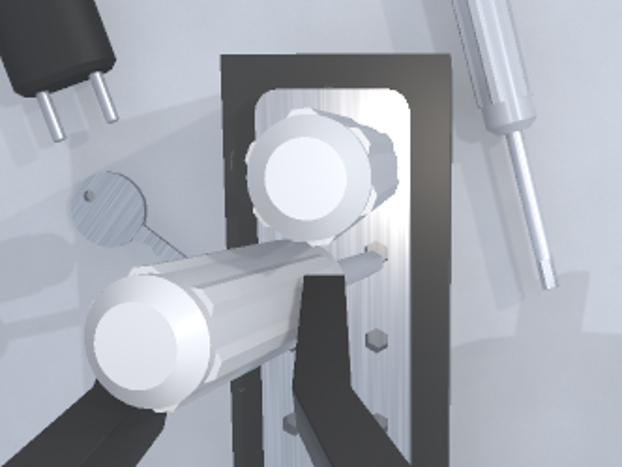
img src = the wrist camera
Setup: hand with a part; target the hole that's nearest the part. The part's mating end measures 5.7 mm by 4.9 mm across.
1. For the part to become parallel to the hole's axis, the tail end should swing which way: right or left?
right

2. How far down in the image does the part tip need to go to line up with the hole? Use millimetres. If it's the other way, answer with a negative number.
-1

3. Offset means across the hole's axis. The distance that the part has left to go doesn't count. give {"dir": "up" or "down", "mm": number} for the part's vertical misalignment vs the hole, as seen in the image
{"dir": "down", "mm": 1}

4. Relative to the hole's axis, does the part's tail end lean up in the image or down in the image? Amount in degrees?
up, 2°

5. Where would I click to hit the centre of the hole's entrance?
(376, 253)

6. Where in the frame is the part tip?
(372, 262)

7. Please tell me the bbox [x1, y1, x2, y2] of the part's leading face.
[362, 250, 383, 273]

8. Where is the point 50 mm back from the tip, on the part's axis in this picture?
(310, 284)

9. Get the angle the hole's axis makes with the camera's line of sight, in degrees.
8°

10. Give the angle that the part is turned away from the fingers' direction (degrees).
38°

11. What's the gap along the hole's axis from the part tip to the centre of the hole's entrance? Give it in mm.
Hard to tell when looking along the axis: probably 0 to 19 mm. A look from the side would settle it.

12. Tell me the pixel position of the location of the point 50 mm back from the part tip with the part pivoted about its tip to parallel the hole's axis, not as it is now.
(350, 292)

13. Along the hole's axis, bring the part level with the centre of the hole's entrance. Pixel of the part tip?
(376, 257)

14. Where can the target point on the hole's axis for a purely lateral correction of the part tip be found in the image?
(372, 258)
